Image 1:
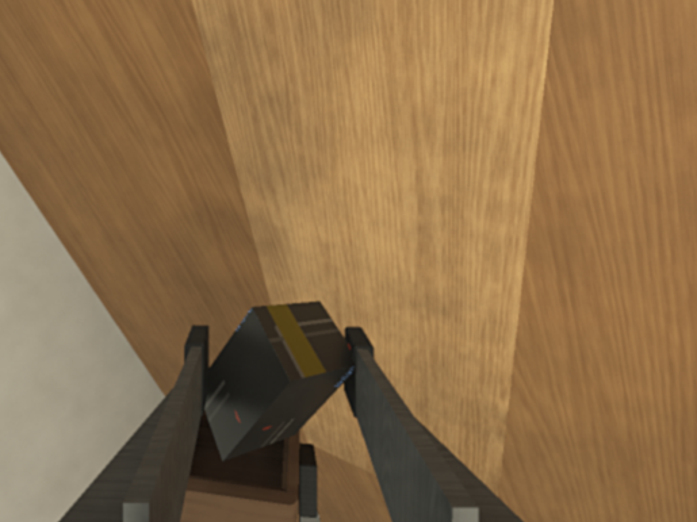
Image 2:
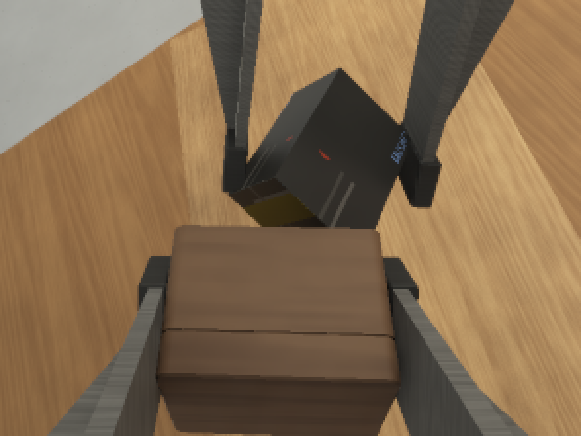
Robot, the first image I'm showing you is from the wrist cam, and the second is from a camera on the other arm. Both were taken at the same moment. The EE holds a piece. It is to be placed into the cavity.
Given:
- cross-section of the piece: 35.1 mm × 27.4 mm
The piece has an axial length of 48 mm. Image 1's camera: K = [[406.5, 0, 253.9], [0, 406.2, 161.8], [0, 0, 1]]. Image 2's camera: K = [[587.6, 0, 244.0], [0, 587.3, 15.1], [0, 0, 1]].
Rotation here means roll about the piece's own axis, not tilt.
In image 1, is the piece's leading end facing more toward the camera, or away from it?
Away
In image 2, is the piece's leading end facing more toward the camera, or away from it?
Toward
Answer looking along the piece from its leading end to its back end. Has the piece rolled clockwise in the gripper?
Yes
